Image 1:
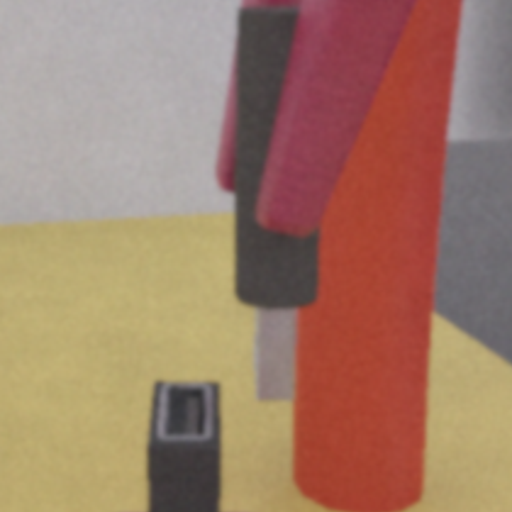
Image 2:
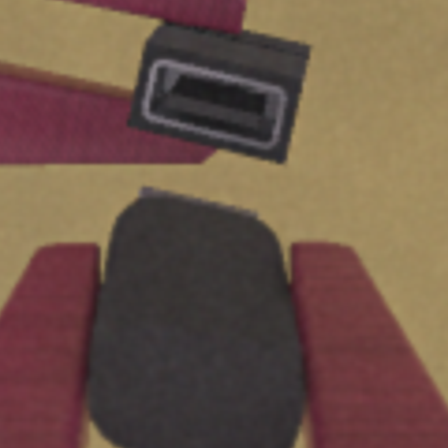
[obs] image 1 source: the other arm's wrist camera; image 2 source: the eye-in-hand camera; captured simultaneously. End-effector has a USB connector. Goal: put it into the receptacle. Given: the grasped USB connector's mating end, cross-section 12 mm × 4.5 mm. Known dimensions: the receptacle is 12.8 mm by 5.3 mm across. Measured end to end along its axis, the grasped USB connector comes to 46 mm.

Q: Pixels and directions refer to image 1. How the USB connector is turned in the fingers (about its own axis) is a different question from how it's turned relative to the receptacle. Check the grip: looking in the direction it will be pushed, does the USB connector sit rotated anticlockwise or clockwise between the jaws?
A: It sits rotated clockwise between the jaws.
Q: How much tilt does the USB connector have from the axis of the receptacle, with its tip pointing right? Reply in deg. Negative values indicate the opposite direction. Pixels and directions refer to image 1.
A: 0
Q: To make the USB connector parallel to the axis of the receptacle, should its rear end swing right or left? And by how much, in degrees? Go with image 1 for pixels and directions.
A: 0 deg
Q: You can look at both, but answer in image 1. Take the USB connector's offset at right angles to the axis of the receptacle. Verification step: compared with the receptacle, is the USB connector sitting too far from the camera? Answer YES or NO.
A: YES
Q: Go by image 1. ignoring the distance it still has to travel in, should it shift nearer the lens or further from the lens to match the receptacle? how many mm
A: nearer the lens, 1.0 mm
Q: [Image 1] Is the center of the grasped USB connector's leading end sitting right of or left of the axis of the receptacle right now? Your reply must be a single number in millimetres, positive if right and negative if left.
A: 10.8
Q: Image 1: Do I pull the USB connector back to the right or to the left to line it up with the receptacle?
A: left
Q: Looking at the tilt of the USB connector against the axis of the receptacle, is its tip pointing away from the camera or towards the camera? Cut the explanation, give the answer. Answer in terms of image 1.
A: towards
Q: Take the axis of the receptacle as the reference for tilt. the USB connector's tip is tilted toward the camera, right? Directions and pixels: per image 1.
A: yes
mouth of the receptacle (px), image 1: (185, 410)
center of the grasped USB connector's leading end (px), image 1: (273, 383)
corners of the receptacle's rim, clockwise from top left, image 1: (166, 386), (206, 386), (206, 437), (162, 436)
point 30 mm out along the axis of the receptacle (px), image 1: (185, 180)
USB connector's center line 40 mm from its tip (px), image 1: (278, 58)
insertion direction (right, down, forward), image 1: [0.00, 0.94, 0.33]
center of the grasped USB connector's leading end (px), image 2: (194, 219)
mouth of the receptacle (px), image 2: (214, 103)
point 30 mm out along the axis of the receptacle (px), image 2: (180, 172)
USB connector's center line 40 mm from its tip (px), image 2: (195, 370)
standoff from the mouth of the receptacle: 3.5 mm
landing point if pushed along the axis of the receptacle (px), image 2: (198, 210)
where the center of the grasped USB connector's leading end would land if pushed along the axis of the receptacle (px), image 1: (272, 408)
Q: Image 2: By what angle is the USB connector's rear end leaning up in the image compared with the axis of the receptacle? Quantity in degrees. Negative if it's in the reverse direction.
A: -1
